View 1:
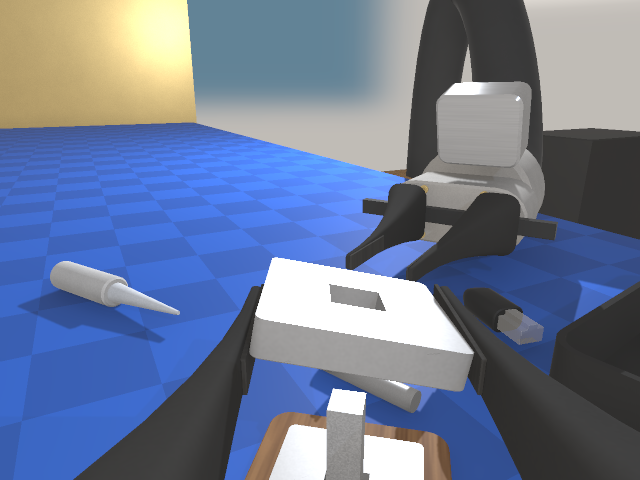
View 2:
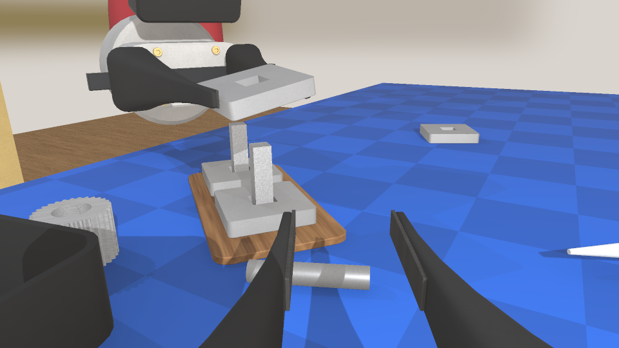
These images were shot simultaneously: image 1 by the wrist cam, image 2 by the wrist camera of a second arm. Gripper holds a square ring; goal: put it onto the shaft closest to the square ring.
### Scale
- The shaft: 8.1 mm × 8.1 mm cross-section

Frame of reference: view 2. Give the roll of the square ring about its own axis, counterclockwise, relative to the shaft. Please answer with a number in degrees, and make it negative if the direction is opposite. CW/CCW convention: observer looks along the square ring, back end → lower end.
12

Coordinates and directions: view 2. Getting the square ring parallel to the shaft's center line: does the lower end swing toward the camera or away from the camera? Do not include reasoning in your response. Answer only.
toward

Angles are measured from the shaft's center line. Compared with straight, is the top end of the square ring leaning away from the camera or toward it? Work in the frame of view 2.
Toward

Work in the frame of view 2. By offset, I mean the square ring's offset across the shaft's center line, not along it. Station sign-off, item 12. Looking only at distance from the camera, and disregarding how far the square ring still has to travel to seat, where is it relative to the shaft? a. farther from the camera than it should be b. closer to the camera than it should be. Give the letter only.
a

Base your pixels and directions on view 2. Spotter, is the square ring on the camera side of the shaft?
No

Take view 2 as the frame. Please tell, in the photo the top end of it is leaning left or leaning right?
left

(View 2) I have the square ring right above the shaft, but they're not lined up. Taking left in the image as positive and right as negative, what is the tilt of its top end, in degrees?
7°
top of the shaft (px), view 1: (347, 401)
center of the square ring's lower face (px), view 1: (349, 329)
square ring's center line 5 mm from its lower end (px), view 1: (353, 308)
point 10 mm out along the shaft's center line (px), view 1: (347, 364)
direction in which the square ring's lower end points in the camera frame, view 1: [-0.18, 0.96, 0.23]
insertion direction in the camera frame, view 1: [0.00, 0.95, 0.31]
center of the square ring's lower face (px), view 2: (255, 97)
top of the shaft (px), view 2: (259, 144)
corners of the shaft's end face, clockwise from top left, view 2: (248, 143), (266, 141), (271, 145), (253, 147)
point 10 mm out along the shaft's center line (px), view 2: (258, 122)
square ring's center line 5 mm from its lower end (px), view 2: (253, 86)
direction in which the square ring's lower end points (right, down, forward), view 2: [0.12, 0.88, 0.47]
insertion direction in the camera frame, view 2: [0.01, 0.95, 0.31]
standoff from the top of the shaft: 20 mm
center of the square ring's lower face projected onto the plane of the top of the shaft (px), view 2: (257, 143)
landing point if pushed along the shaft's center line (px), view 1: (347, 408)

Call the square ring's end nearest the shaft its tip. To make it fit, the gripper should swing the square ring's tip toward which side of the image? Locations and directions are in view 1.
Right

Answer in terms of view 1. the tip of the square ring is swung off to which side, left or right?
left
